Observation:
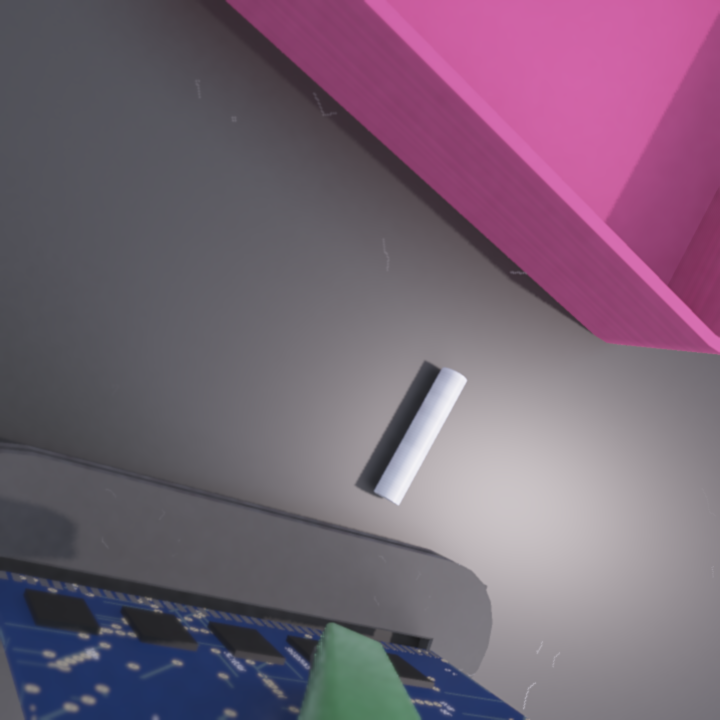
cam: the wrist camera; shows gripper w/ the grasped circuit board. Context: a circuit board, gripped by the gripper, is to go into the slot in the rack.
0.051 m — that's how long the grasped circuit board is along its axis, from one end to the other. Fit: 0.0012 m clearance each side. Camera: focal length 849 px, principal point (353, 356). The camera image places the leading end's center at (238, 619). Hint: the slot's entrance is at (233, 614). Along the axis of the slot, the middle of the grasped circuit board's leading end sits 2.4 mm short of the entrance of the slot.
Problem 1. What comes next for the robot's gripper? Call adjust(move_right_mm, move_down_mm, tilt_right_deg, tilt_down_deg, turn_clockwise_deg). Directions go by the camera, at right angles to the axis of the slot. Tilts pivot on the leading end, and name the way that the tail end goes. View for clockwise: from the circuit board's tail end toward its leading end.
adjust(0.1, -0.1, 0, 0, 0)
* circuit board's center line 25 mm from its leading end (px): (300, 681)
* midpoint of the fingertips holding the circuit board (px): (329, 682)
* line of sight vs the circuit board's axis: 30°
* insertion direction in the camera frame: [-0.48, -0.09, 0.87]
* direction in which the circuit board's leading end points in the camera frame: [-0.48, -0.09, 0.88]
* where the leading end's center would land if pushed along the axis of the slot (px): (233, 614)
